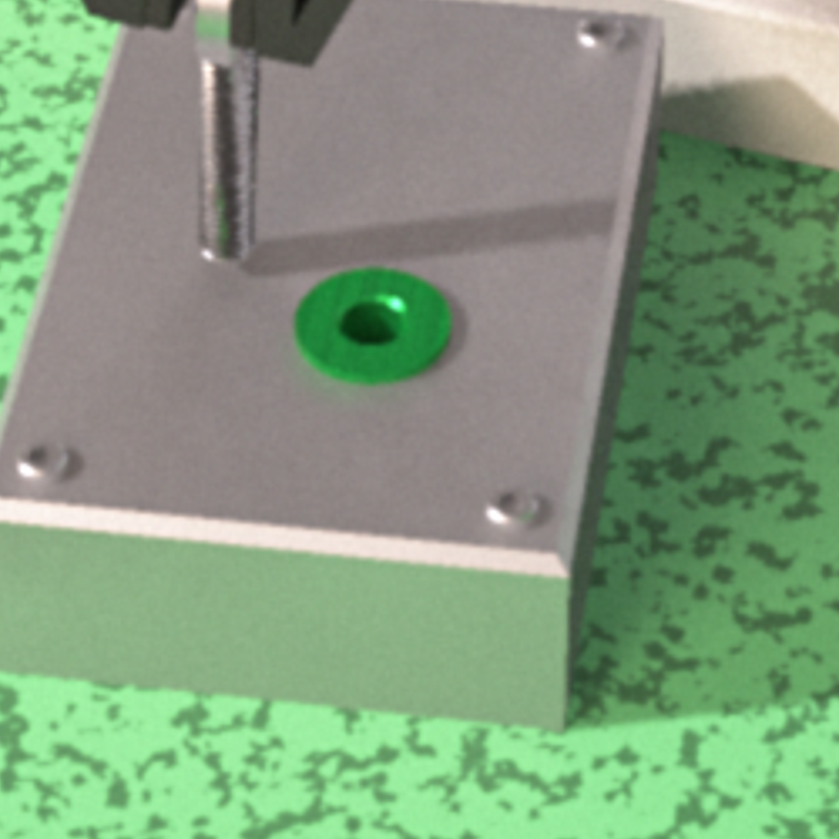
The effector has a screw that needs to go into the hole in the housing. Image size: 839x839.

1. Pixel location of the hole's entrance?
[372, 320]

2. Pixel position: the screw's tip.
[226, 245]

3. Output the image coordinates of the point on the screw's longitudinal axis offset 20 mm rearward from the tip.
[231, 64]

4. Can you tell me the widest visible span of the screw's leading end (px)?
55 px

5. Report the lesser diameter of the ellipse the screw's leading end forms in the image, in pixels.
36 px

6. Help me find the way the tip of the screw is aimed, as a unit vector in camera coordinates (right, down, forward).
[-0.06, 0.62, 0.78]

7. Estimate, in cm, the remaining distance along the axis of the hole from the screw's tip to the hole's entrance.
0.10 cm

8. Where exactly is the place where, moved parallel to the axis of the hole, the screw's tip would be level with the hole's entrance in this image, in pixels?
[226, 253]

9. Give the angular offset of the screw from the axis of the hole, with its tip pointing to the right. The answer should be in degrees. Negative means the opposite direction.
-4

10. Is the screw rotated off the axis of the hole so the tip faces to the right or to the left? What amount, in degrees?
Left, 4°

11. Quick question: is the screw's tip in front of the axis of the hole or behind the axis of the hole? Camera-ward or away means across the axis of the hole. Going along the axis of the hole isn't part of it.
Behind

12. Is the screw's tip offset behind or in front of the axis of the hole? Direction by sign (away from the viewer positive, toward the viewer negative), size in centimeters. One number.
0.94

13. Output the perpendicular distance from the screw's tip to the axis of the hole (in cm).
1.56 cm
